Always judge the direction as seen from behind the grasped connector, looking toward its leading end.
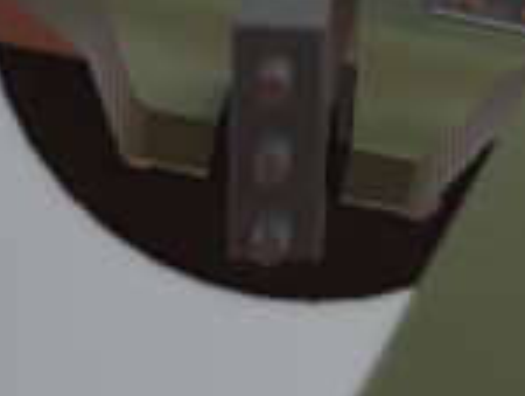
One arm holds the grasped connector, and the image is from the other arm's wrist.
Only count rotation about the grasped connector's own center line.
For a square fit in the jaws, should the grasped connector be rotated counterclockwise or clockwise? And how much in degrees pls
Counterclockwise, 10°
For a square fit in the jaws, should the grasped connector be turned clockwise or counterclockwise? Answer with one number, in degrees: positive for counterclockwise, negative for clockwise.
10
